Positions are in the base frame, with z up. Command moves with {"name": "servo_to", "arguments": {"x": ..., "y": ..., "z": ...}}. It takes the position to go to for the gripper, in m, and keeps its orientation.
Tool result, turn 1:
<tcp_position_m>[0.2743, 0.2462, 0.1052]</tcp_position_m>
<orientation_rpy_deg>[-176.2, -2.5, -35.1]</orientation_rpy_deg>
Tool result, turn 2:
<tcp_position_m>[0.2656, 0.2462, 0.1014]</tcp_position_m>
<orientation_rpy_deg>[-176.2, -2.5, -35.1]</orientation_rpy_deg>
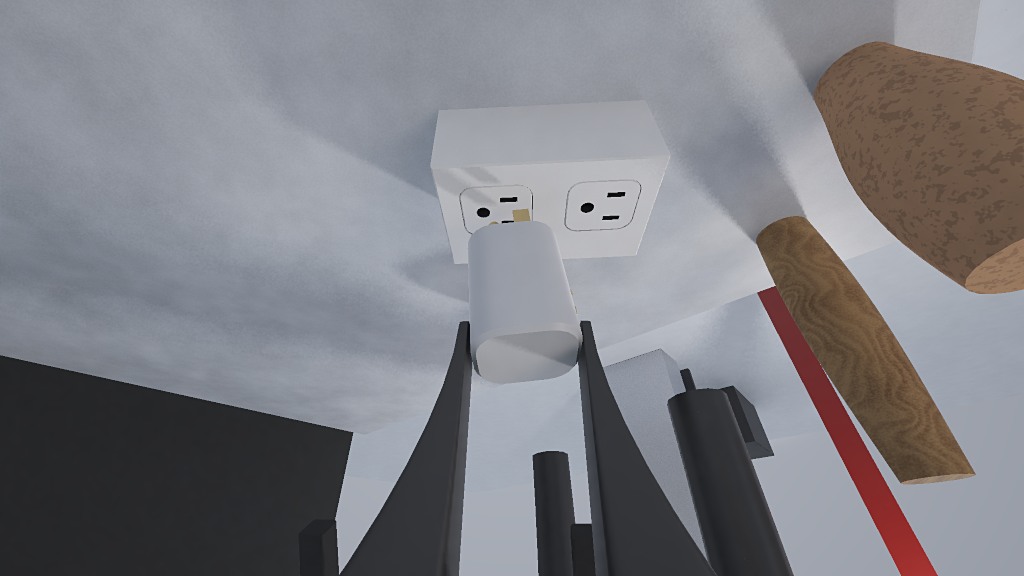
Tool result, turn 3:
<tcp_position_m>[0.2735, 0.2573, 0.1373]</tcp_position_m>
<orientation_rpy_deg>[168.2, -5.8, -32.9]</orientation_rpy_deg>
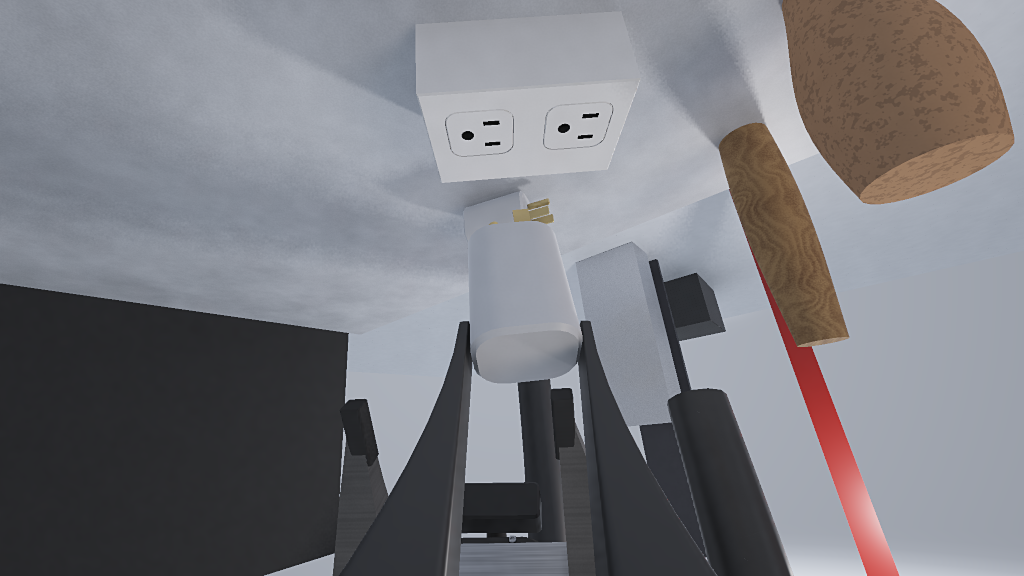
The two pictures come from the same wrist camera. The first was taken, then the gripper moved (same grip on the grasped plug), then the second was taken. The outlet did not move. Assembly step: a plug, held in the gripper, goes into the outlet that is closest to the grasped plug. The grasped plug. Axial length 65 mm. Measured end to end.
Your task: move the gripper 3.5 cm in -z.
{"name": "servo_to", "arguments": {"x": 0.2735, "y": 0.2573, "z": 0.1023}}
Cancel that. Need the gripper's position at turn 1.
[0.2743, 0.2462, 0.1052]
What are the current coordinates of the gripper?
[0.2735, 0.2573, 0.1373]
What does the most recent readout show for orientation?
[168.2, -5.8, -32.9]
